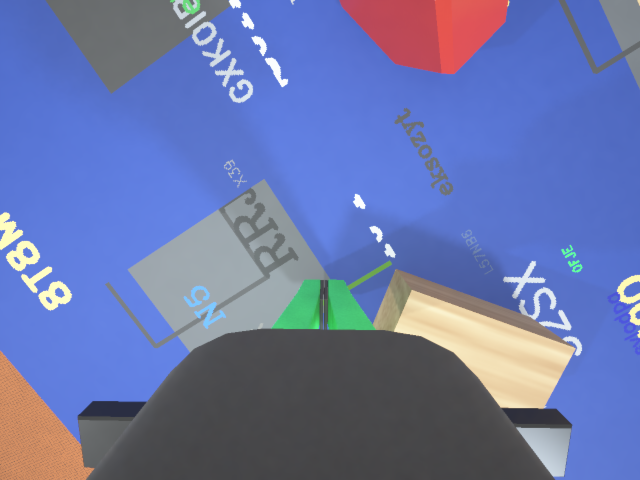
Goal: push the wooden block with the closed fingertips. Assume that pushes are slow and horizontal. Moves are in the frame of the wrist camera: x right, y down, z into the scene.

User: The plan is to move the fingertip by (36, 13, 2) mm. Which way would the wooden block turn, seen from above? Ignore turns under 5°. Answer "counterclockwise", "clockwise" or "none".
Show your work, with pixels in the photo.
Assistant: The push goes from (323, 294) to (399, 321).
In the photo, it goes mostly right.
The center of mass is at (458, 346). Projected to the push's height, it's at (453, 340).
The push's line passes through the center of mass.
Pushing right, through the center of mass, slides it with almost no turn.
Answer: none

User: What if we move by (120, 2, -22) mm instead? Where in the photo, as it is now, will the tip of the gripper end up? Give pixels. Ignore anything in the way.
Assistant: (617, 307)

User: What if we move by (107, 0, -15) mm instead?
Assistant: (573, 299)

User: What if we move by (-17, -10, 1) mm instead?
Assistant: (287, 272)
